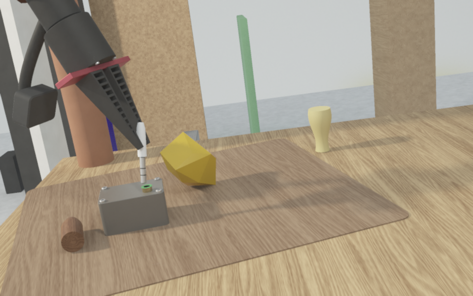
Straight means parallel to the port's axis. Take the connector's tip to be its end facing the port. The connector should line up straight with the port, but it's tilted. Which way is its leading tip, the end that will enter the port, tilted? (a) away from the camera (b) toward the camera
b
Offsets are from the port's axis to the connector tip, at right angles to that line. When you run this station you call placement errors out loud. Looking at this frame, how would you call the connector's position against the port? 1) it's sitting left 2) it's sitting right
1
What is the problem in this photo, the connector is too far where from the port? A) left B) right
A
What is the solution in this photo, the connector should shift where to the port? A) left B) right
B
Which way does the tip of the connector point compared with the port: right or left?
Left
